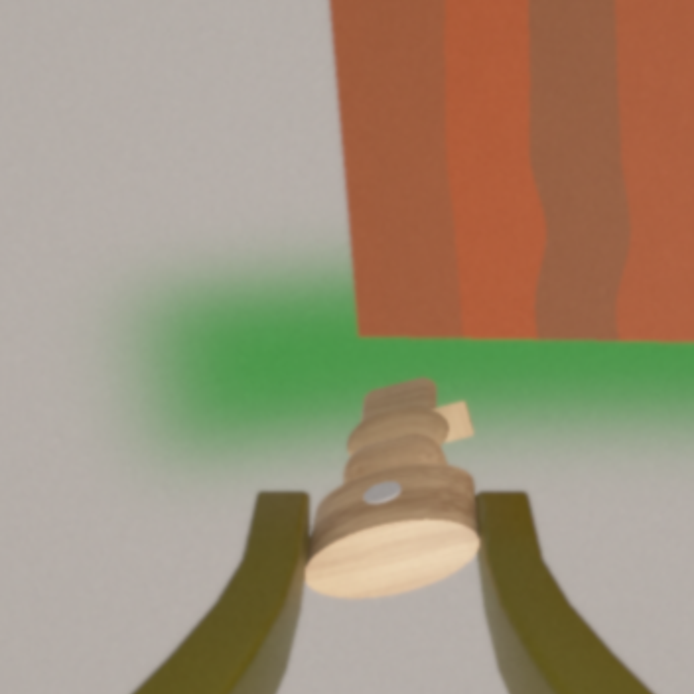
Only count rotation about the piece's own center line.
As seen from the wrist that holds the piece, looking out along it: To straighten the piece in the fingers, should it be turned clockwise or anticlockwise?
clockwise
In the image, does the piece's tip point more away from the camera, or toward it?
away
